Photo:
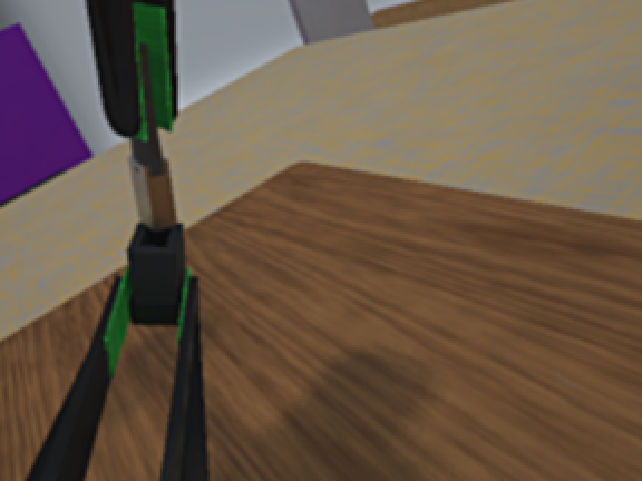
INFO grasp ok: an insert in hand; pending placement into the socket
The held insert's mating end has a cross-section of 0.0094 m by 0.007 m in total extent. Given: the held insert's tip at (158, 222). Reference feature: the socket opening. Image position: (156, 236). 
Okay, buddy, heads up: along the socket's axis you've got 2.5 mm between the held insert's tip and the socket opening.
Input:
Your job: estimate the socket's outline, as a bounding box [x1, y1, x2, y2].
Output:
[139, 227, 172, 246]

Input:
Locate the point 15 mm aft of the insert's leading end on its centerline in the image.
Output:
(150, 172)

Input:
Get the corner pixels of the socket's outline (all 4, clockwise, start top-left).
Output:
(146, 227), (172, 227), (166, 246), (139, 246)

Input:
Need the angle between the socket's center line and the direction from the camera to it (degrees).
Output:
58

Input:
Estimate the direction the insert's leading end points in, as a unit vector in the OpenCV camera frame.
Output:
[0.06, 0.85, 0.52]

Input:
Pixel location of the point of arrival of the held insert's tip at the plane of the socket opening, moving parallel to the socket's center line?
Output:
(159, 229)

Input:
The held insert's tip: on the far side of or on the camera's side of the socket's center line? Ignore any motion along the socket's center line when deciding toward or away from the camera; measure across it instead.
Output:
far side

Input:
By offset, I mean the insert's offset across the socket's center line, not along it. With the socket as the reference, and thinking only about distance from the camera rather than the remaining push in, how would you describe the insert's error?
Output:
Further from the camera than the target

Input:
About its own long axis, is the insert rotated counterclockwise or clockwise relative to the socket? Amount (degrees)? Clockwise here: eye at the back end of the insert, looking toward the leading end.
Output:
Unclear from this view: somewhere between 15 degrees counterclockwise and 44 degrees counterclockwise. I'd look again from closer, or from another side.

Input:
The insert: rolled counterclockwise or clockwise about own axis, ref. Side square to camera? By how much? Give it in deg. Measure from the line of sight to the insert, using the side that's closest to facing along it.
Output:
Hard to tell from this view: probably between 4 degrees counterclockwise and 33 degrees counterclockwise. A closer look or another angle would help.

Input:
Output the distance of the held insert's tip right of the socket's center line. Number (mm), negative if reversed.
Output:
1.0

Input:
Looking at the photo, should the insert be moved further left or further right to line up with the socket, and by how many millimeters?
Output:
Further left, 1.0 mm

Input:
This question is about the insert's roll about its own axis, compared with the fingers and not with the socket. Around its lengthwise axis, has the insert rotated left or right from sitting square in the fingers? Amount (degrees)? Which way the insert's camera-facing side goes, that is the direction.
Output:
Unclear from this view: somewhere between 19 degrees left and 10 degrees right. A closer look or another angle would help.
